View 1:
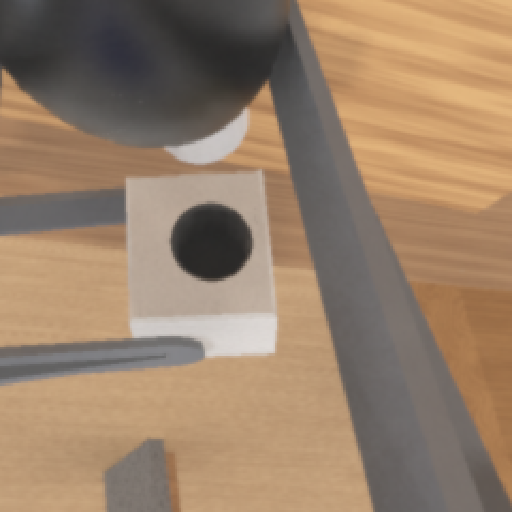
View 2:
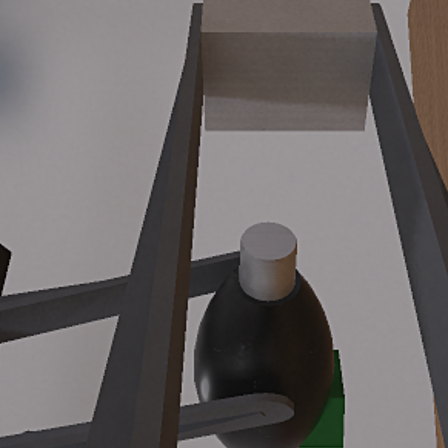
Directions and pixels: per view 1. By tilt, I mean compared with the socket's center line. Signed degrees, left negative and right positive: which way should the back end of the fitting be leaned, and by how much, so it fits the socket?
+11°
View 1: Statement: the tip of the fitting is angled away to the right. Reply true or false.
true
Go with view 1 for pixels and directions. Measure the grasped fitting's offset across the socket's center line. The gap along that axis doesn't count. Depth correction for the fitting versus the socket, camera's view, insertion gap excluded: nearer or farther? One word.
farther
